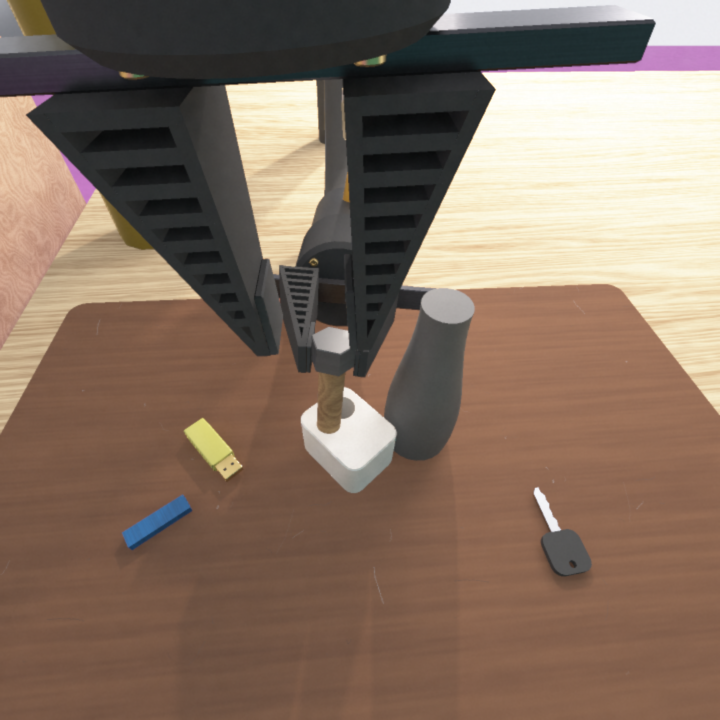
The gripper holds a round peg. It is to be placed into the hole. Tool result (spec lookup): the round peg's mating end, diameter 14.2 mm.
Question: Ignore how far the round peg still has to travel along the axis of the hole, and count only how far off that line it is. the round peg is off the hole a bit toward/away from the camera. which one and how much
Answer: toward, 13 mm
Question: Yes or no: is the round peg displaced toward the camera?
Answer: Yes
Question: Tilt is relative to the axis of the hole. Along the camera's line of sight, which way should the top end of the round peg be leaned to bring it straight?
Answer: Toward the camera
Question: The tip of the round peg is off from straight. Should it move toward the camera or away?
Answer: away
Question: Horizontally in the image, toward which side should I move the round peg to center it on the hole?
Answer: The right.
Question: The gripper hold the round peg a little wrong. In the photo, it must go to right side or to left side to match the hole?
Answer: Right side
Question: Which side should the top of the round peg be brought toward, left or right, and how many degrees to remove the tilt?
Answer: Left, 4°
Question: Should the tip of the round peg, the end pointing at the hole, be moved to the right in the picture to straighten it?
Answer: Yes
